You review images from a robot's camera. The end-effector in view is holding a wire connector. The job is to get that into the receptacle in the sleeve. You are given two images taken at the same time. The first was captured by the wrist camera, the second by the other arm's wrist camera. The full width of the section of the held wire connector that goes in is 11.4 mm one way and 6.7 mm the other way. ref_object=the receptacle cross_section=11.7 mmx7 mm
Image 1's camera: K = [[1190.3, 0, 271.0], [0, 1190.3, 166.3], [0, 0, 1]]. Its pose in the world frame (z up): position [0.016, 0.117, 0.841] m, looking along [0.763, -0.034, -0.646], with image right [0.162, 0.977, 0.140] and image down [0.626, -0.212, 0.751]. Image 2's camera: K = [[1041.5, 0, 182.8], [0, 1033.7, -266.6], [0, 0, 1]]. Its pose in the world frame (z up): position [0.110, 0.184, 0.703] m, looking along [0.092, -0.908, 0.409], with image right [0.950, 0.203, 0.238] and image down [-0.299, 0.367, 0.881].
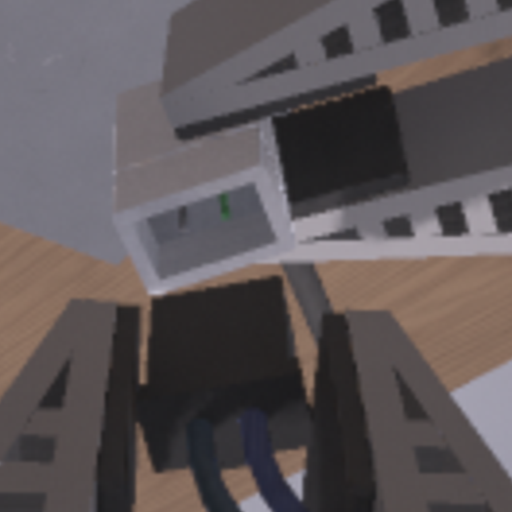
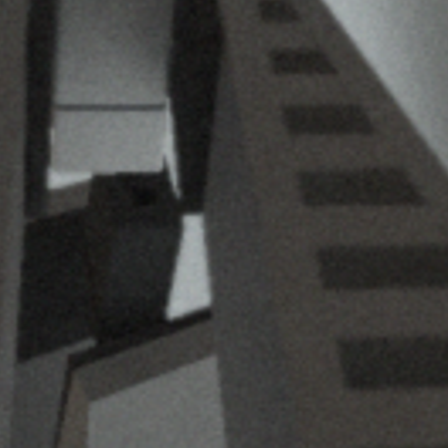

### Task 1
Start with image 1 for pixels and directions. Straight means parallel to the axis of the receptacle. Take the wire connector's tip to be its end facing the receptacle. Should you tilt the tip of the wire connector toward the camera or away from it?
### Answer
toward
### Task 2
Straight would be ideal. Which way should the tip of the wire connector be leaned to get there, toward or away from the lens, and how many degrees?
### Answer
Toward the lens, 4°
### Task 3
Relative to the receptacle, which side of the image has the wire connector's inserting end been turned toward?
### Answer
Right
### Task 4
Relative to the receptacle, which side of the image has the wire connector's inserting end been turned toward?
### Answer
Right
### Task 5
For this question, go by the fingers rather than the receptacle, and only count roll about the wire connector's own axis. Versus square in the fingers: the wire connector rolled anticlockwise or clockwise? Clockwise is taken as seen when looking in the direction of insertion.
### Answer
anticlockwise
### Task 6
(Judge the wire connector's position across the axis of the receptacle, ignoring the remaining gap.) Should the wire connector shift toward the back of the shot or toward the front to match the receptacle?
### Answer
Toward the front
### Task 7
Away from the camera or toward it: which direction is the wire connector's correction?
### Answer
Toward the camera.
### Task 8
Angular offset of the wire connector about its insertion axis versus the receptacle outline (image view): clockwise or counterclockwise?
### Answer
clockwise
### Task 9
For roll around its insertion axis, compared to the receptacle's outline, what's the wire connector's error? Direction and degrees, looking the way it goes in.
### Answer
Clockwise 8°
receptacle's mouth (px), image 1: (205, 232)
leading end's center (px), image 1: (223, 315)
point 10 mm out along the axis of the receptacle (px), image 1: (211, 299)
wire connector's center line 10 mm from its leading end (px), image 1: (225, 386)
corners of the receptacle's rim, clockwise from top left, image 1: (131, 222), (253, 181), (278, 241), (159, 280)
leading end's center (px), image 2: (140, 179)
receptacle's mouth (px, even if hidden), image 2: (106, 115)
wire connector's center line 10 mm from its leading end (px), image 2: (126, 254)
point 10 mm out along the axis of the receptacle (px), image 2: (101, 196)
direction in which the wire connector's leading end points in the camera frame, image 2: [0.15, -0.92, -0.36]
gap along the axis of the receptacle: 8.0 mm
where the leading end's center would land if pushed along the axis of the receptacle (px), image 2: (144, 114)
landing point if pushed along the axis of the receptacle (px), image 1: (218, 262)
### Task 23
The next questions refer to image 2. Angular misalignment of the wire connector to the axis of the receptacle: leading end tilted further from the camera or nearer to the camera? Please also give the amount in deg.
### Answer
1° nearer
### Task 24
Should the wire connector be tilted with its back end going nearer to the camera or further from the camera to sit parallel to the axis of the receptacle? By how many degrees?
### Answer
1° nearer
